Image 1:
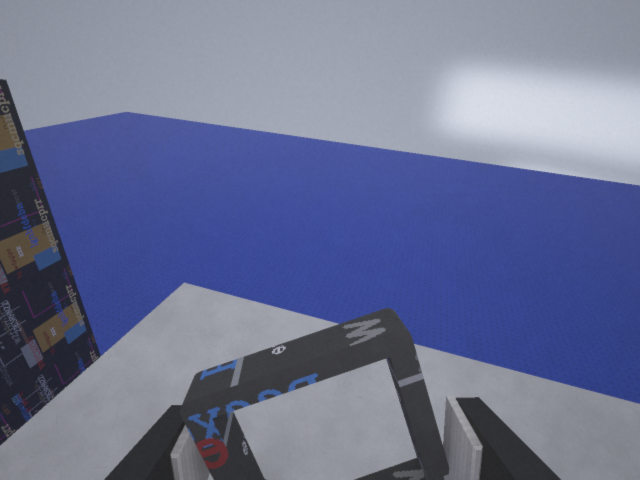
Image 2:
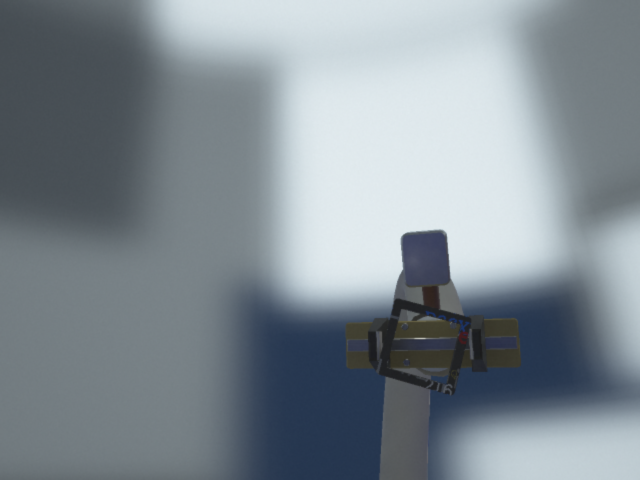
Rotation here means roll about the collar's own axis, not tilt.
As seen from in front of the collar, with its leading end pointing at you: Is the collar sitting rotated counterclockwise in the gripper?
no
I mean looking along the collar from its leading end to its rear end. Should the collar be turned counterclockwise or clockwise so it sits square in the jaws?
counterclockwise
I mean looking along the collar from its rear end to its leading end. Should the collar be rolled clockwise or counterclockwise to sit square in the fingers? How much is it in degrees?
clockwise, 17°
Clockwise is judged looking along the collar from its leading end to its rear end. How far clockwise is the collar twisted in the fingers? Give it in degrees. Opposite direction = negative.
17
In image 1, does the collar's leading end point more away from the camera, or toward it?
away
